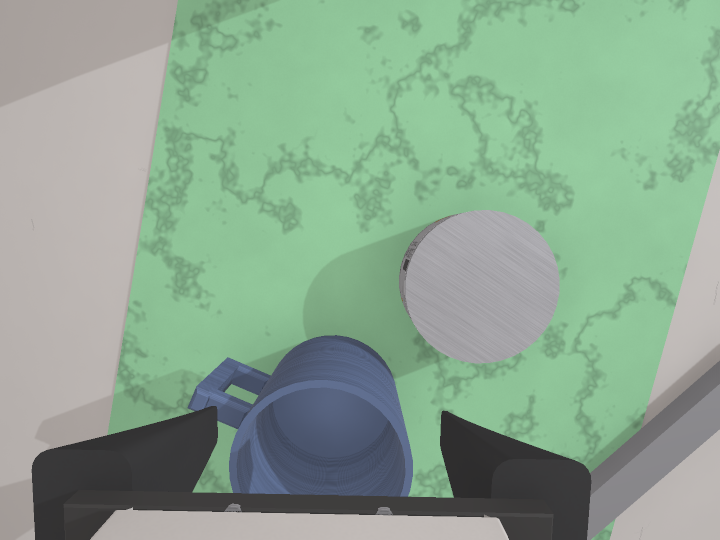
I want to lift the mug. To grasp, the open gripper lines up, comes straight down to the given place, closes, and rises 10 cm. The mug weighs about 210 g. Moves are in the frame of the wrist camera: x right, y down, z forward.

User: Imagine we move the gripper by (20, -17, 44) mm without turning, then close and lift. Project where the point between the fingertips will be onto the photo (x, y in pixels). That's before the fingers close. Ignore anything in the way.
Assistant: (376, 358)

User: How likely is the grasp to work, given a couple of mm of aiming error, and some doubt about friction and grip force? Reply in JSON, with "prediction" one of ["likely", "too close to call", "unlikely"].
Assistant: {"prediction": "unlikely"}

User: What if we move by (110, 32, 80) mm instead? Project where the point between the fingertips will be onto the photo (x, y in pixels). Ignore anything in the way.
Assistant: (528, 427)

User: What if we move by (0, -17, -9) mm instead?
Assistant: (326, 389)

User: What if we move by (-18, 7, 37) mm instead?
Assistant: (296, 410)

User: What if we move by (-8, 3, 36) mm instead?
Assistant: (318, 402)

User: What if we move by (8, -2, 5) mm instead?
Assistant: (349, 415)

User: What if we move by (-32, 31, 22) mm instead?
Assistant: (260, 477)

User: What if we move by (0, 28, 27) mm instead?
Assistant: (332, 464)
